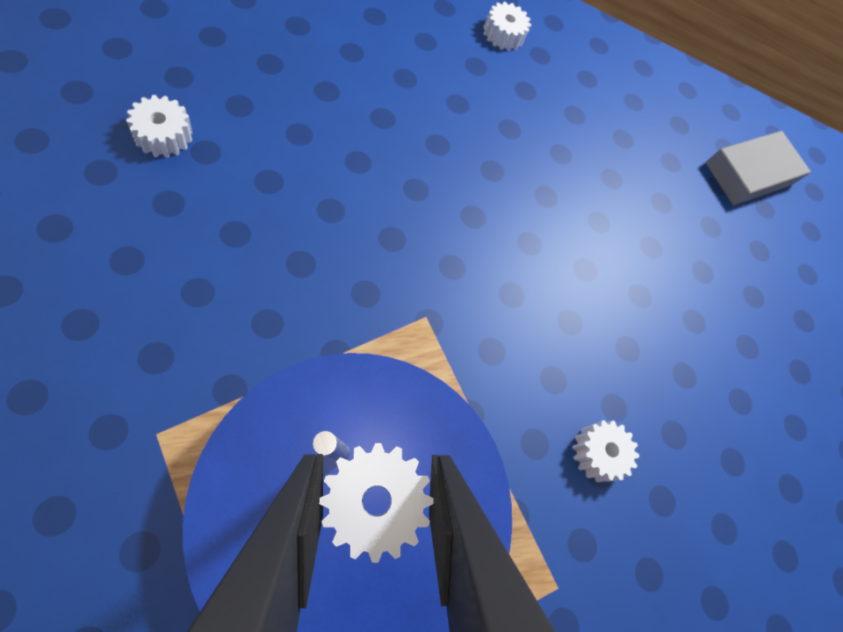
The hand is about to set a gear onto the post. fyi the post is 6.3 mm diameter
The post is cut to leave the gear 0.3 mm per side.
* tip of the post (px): (324, 443)
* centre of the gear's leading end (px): (376, 500)
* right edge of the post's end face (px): (336, 443)
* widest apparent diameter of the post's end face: 24 px
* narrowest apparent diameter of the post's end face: 23 px
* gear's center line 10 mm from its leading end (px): (376, 500)
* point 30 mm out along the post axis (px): (309, 434)
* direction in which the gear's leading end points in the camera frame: [-0.08, 0.31, 0.95]
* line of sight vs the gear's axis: 0.3°
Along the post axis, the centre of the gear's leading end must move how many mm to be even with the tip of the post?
Unclear when looking along the axis: roughly 6 to 22 mm. A look from the side would help.
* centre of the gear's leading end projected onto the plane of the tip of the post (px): (377, 499)
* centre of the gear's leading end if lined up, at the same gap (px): (320, 440)
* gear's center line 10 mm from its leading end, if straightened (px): (375, 502)
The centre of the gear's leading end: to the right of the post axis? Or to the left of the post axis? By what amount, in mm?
14.6 mm right
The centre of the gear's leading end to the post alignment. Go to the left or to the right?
left
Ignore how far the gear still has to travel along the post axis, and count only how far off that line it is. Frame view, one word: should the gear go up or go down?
up
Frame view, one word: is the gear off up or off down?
down
